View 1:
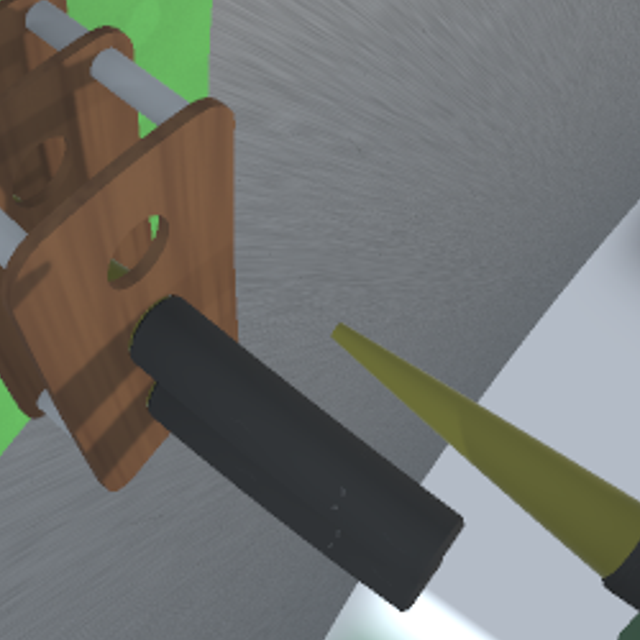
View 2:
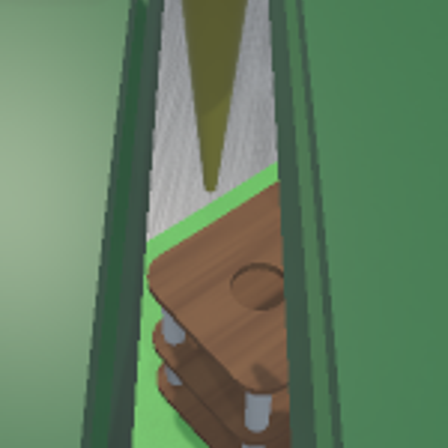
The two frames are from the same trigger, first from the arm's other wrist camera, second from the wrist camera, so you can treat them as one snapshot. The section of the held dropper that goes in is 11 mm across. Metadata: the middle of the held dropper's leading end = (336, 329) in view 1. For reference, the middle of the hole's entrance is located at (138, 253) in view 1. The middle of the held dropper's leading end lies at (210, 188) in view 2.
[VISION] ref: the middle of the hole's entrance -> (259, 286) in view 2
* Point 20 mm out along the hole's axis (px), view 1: (230, 327)
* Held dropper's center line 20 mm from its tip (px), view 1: (460, 421)
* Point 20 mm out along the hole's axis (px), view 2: (264, 229)
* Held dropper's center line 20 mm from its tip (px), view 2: (212, 103)
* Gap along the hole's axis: 35 mm
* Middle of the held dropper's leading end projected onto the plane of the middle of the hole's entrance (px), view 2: (209, 294)
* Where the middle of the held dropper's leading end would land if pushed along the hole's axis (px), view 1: (158, 190)

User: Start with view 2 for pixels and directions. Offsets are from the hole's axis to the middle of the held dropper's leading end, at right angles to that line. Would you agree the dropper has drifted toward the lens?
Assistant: Yes

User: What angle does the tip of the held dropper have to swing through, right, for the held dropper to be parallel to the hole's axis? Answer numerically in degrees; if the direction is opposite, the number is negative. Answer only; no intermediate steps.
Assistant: 0

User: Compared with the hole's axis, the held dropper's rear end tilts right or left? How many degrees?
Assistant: 0°

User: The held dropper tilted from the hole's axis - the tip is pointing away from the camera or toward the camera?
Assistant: Toward

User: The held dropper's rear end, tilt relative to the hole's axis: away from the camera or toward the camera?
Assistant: Away
